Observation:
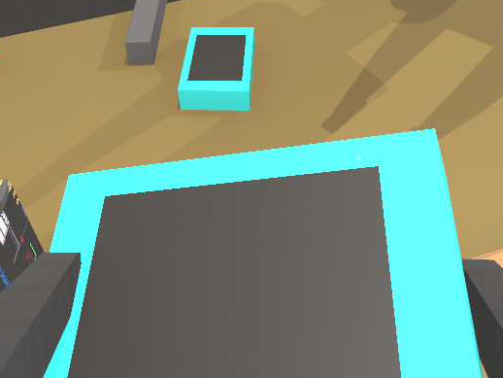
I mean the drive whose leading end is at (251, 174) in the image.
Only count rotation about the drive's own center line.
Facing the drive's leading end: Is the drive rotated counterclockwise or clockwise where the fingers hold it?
clockwise
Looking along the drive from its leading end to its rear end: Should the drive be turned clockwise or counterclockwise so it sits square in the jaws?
counterclockwise
